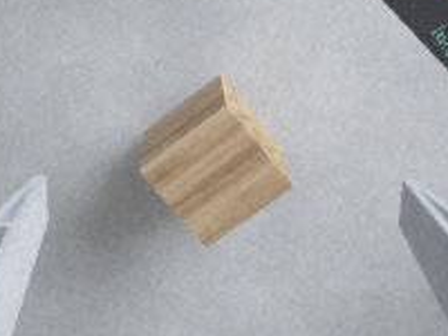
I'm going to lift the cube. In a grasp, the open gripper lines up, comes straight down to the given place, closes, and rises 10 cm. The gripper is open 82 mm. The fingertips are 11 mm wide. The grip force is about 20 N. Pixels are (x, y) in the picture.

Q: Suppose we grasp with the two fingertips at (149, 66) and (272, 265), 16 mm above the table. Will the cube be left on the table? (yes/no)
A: no
